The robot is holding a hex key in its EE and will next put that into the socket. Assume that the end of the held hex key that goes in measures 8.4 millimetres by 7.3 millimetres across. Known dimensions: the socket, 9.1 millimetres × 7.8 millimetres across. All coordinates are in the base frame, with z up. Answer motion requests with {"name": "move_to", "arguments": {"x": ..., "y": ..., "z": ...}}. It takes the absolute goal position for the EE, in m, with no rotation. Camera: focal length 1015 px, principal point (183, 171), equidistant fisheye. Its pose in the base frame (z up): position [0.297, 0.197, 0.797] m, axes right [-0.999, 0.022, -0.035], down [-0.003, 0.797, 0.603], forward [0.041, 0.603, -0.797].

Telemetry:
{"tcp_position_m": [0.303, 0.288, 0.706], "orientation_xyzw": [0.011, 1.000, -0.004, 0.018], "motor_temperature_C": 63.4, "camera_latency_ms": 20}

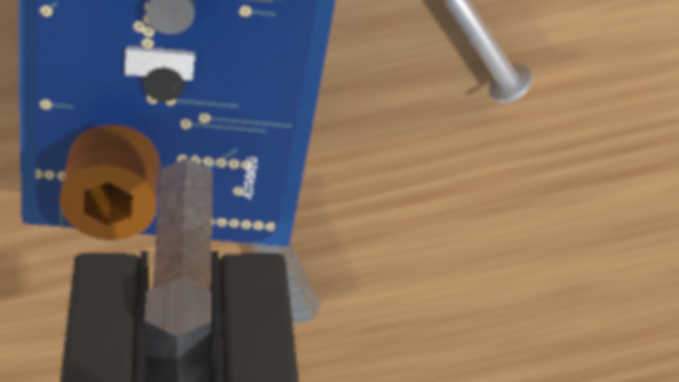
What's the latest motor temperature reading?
63.4 C
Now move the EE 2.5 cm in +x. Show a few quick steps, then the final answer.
Now at [0.303, 0.288, 0.706]
Move by [0.025, 0.000, 0.000]
x: 0.303 + 0.025 = 0.328
y: 0.288 + 0.000 = 0.288
z: 0.706 + 0.000 = 0.706
Final answer: {"name": "move_to", "arguments": {"x": 0.328, "y": 0.288, "z": 0.706}}
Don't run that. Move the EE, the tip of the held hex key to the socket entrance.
{"name": "move_to", "arguments": {"x": 0.316, "y": 0.301, "z": 0.696}}
